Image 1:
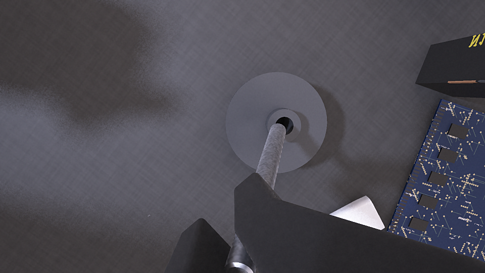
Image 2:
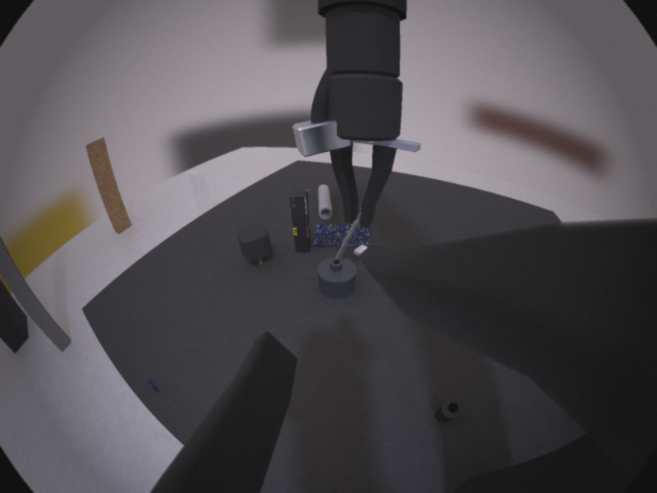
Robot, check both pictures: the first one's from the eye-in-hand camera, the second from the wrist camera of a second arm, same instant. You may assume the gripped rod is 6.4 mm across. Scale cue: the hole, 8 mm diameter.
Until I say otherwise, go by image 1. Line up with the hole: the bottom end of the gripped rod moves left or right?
Right
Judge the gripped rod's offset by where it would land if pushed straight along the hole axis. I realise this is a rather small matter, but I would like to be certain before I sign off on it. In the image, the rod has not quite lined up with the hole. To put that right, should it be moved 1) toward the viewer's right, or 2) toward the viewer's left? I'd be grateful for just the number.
1
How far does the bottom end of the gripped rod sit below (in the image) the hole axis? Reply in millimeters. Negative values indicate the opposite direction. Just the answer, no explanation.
+0.6
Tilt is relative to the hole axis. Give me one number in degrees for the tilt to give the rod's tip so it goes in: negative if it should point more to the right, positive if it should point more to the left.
+13.3°
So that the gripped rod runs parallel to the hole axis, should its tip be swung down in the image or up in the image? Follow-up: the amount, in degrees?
Down, 16.4°
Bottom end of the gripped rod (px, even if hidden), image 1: (278, 130)
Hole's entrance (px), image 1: (284, 126)
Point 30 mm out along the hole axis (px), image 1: (297, 136)
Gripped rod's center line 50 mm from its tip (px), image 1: (257, 206)
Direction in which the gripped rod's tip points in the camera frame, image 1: [0.21, -0.42, 0.88]
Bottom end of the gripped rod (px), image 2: (337, 258)
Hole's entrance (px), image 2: (336, 262)
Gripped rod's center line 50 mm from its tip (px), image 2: (354, 226)
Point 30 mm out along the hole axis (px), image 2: (336, 241)
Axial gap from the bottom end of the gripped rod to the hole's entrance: 8.8 mm
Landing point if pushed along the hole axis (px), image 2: (337, 264)
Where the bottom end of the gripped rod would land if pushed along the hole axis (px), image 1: (275, 127)
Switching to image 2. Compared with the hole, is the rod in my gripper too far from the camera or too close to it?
It's too close to the camera.
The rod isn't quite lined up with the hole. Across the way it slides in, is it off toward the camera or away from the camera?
toward
